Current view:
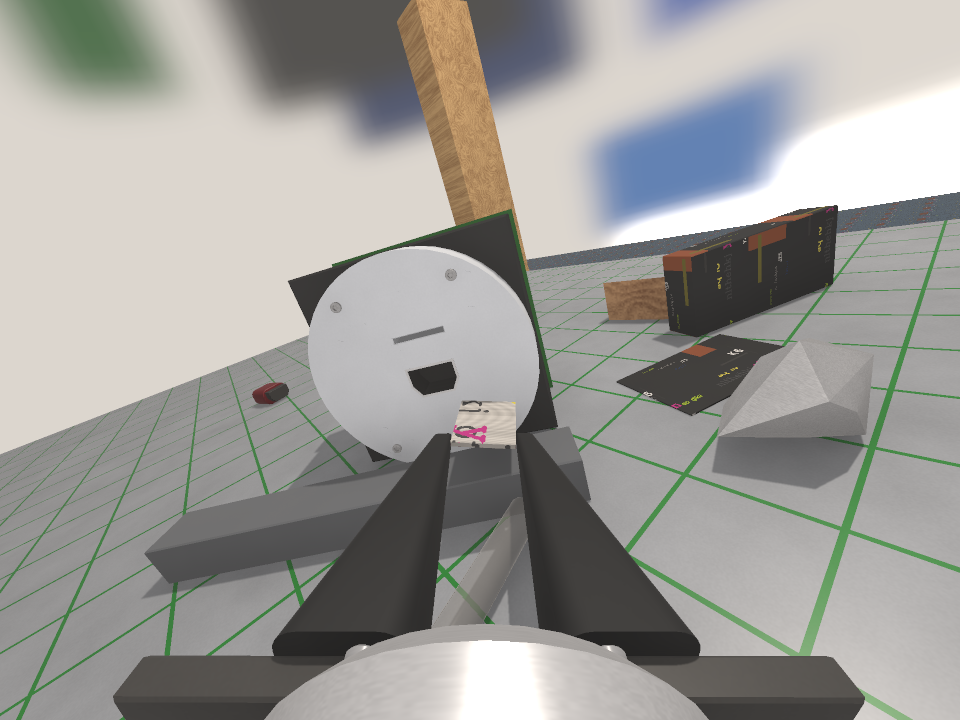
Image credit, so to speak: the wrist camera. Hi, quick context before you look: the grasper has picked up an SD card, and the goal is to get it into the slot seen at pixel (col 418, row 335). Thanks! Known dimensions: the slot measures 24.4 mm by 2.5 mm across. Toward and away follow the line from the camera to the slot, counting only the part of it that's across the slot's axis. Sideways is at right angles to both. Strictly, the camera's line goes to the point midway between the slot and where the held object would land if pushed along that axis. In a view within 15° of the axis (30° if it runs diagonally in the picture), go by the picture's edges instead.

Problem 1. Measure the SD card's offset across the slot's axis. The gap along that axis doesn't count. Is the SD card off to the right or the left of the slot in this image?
The right

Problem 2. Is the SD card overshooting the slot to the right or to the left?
right

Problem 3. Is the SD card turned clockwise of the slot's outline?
Yes.

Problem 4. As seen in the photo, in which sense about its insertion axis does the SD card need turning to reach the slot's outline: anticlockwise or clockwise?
anticlockwise

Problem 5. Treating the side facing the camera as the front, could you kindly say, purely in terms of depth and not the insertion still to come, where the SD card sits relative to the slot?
Behind it

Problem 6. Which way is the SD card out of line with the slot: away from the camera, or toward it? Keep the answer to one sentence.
It is out of line away from the camera.

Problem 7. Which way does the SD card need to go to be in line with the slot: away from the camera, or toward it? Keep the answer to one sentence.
It needs to go toward the camera.
